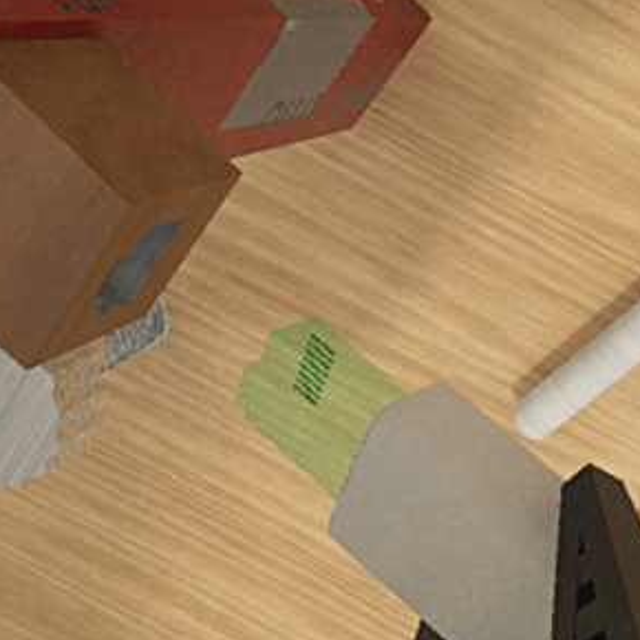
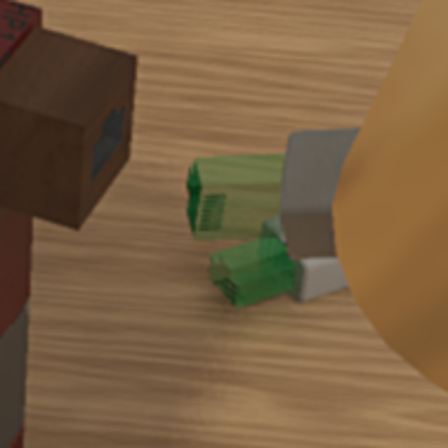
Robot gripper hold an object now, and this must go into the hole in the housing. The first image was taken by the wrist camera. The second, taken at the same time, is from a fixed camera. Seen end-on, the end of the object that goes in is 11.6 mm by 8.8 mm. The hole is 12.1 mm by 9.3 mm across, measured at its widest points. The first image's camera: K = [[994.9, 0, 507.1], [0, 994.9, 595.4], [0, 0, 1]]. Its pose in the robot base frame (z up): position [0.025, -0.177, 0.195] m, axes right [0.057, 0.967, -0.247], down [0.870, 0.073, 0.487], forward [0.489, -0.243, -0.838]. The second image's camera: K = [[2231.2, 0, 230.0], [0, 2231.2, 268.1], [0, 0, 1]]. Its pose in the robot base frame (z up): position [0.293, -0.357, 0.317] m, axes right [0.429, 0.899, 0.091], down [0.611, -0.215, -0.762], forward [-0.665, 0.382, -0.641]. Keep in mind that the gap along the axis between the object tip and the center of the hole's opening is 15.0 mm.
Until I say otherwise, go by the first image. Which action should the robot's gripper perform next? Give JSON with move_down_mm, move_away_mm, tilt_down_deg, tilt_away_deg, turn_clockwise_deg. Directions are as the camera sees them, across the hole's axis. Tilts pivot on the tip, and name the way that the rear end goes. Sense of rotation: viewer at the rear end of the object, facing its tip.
{"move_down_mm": 2.6, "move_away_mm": -4.7, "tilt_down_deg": 3, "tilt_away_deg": 19, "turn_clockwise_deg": 12}
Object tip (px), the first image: (277, 366)
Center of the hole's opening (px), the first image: (138, 269)
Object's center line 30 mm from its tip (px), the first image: (492, 550)
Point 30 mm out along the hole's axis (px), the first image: (366, 485)
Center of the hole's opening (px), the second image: (108, 143)
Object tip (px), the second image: (194, 198)
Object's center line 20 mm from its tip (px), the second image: (321, 193)
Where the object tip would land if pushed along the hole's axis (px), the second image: (105, 171)
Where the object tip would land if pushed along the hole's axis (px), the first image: (166, 259)
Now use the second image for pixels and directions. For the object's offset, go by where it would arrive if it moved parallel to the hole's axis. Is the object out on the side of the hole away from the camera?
Yes
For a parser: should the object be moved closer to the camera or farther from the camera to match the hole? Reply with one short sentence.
It should be moved closer to the camera.
